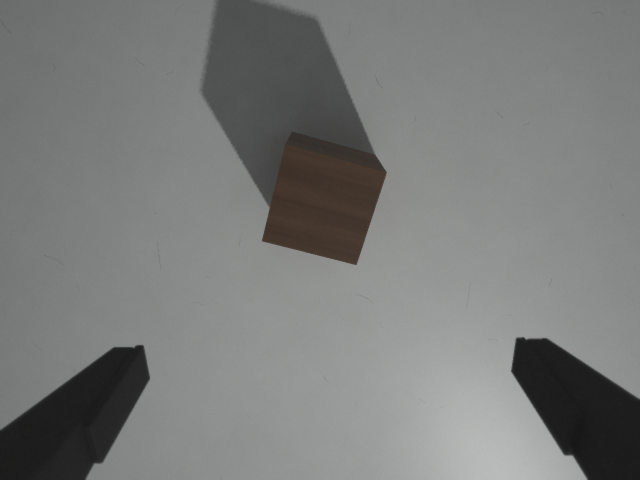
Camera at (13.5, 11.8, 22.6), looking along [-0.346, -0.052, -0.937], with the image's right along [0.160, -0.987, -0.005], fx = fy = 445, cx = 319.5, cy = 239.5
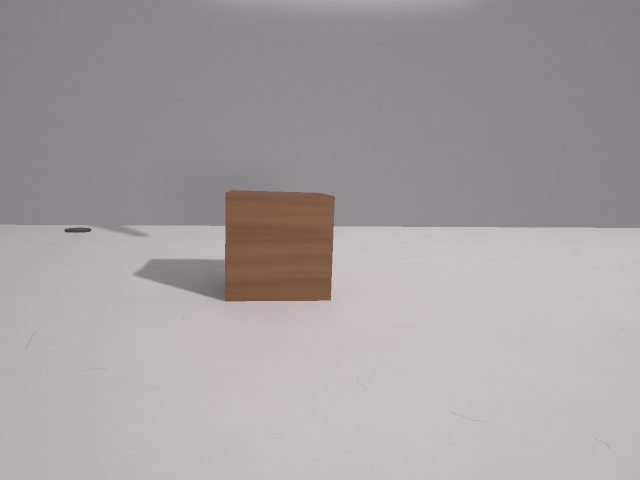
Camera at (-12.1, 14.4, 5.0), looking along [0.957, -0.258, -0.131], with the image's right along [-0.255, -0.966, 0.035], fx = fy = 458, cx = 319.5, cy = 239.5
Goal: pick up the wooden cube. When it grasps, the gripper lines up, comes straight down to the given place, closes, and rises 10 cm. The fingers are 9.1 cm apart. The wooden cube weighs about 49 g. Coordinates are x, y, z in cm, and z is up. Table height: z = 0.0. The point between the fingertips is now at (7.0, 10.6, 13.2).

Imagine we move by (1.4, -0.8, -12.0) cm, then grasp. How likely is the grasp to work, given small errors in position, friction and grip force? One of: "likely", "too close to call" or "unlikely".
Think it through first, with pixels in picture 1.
Open fingertips: (253, 192) and (439, 187)
Their height above the table: 1.3 cm
Way in: clear.
The fingers overlap it by 3.1 cm from their tips.
Width at the pads: 4.6 cm
Once gripped, the pads press on it about 10° from head-on.
Weight: about 49 g
Center of mass: (322, 194), 0.1 cm horizontally from the middle of where it's gripped
The pads can hold that.
Answer: likely

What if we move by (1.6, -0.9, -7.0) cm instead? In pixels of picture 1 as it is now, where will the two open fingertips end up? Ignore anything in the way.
(239, 220) and (476, 214)

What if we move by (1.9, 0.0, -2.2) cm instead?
(178, 256) and (502, 248)
